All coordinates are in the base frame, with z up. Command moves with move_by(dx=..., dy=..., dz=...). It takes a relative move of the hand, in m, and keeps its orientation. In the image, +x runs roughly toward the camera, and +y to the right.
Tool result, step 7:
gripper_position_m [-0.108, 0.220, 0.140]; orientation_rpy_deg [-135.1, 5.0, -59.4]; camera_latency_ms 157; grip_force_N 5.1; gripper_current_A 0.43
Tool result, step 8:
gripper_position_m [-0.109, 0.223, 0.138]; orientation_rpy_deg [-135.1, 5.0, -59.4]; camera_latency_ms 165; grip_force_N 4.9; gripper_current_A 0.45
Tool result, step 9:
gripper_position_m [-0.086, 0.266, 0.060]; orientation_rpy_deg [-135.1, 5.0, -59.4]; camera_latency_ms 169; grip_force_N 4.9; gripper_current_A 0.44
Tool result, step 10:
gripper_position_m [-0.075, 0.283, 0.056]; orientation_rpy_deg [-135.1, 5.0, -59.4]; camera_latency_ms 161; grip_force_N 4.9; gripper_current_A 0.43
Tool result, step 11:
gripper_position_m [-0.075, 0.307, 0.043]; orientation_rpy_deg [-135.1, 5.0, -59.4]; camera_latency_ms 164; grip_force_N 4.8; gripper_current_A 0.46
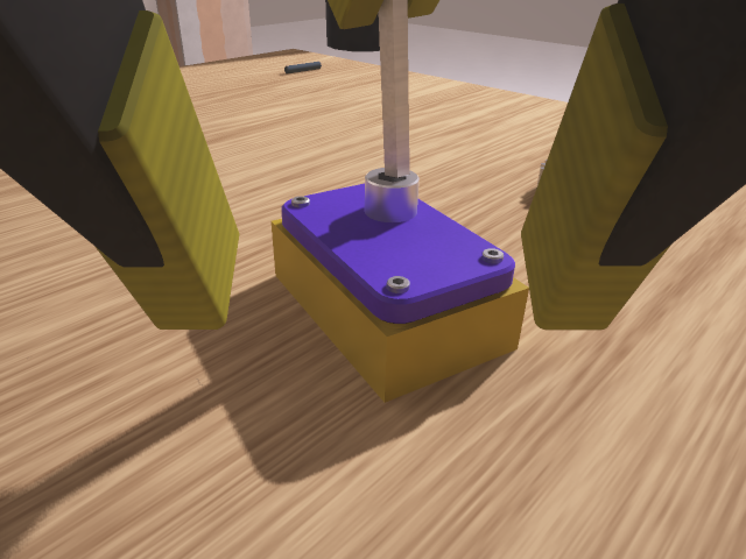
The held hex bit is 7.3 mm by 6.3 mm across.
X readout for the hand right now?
-0.075

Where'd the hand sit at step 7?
[-0.108, 0.220, 0.140]
